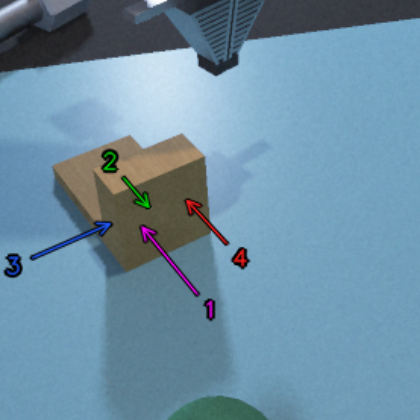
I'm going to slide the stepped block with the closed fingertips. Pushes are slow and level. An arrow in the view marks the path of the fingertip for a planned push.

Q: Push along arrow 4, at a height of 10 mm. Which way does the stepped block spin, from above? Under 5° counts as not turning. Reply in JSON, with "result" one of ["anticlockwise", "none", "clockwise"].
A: {"result": "anticlockwise"}
